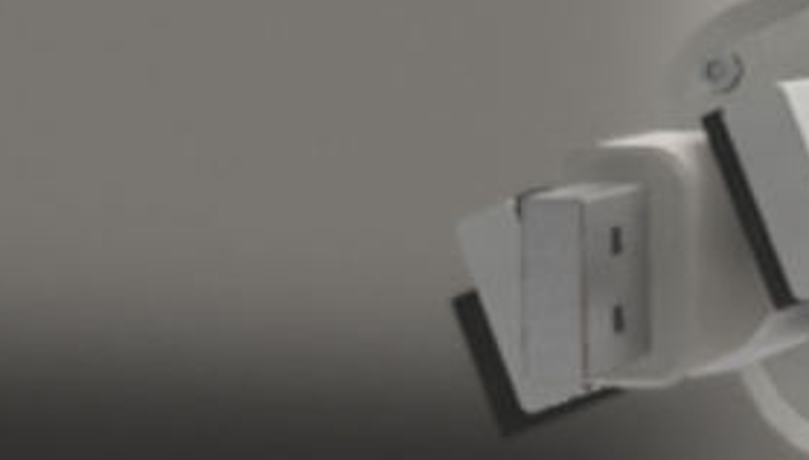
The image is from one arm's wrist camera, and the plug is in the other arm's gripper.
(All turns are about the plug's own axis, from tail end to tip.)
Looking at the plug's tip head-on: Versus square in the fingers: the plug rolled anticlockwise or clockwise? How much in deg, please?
22° clockwise
